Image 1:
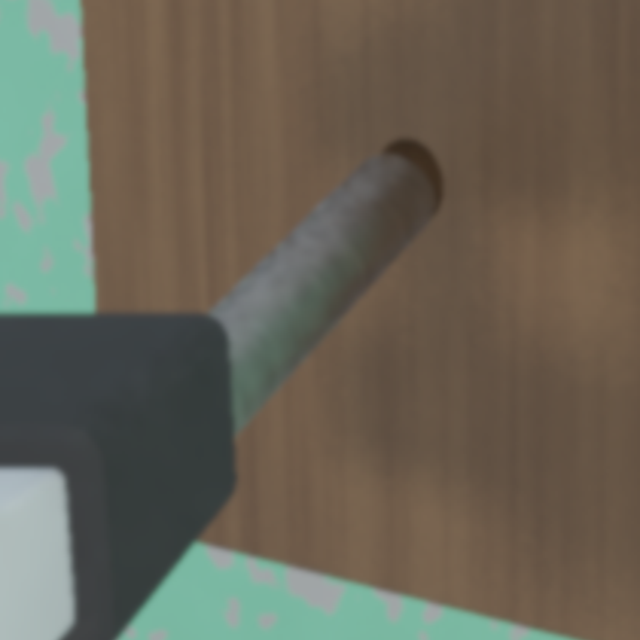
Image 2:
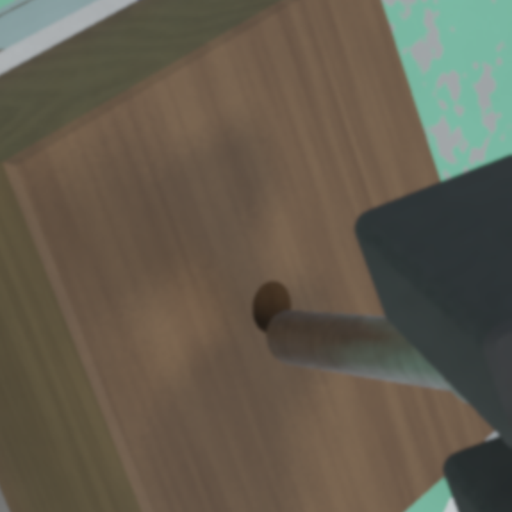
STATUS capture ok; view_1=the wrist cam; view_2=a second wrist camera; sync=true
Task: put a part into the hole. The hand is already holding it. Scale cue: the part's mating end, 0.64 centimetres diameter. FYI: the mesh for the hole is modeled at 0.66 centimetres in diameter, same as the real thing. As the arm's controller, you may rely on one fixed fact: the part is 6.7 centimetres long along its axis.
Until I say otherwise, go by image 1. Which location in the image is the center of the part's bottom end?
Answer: (393, 195)
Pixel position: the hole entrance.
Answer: (409, 182)
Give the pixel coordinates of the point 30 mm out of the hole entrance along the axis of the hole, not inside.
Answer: (104, 243)
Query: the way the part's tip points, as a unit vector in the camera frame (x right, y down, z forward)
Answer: [0.26, -0.47, 0.84]
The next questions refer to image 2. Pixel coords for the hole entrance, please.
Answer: (271, 307)
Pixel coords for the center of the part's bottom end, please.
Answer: (291, 337)
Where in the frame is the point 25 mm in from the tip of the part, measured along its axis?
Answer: (404, 350)
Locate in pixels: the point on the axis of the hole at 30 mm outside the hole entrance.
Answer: (487, 349)
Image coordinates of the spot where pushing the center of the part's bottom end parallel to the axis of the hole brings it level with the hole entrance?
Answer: (249, 328)
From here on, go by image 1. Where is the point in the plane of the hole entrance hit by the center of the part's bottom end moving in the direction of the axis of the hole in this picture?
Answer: (454, 182)
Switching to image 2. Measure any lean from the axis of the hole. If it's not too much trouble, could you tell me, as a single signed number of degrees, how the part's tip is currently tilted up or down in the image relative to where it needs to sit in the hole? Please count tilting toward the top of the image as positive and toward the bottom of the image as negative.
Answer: -2.9°
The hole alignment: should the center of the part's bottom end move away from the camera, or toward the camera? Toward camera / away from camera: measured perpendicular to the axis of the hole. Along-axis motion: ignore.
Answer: away
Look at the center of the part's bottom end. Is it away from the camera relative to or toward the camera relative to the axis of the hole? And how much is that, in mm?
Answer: toward, 3.2 mm
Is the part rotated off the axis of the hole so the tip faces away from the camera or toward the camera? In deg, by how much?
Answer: away, 21.6°
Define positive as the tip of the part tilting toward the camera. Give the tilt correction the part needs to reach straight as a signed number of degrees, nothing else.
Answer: 21.6
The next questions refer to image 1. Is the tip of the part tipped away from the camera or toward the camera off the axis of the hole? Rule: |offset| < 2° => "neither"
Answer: away
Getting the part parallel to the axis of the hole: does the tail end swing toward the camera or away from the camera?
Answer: away
